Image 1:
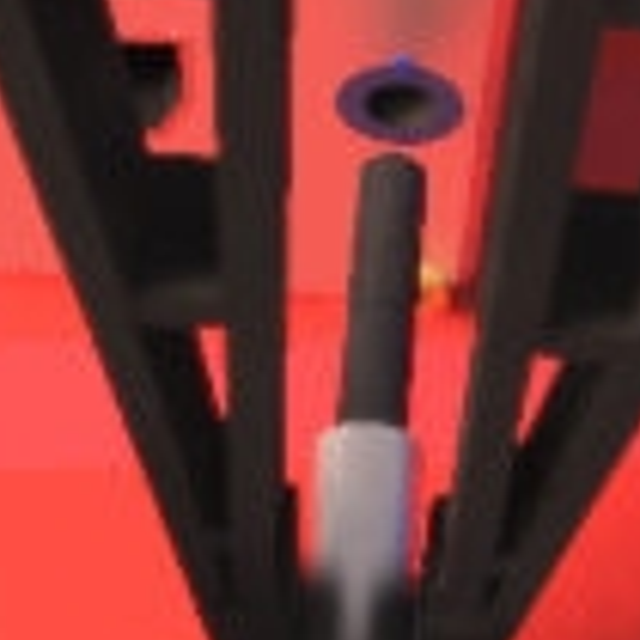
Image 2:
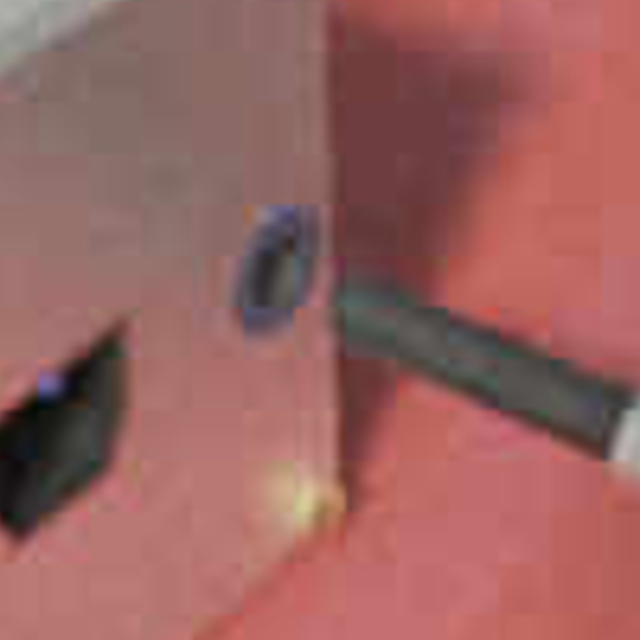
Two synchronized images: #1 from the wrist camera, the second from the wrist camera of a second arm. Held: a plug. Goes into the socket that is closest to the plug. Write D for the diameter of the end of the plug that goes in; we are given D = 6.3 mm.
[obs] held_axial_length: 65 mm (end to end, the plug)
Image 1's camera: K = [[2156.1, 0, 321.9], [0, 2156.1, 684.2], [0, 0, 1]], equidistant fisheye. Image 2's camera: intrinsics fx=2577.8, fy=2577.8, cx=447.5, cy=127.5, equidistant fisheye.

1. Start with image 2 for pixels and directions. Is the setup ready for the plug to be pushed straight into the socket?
Yes. It's lined up and straight, so slide it straight in.
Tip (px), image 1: (394, 166)
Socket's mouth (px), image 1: (400, 105)
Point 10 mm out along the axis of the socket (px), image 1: (393, 191)
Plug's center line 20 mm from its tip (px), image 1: (378, 351)
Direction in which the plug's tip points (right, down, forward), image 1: [0.08, -0.92, 0.39]
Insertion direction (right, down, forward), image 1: [0.08, -0.92, 0.39]
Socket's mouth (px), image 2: (278, 272)
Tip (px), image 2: (343, 303)
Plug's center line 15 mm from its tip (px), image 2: (488, 368)
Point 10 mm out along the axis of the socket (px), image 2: (371, 314)
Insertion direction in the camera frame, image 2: [-0.81, -0.32, 0.48]
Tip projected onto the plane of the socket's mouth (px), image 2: (277, 273)
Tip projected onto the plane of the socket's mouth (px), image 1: (399, 105)
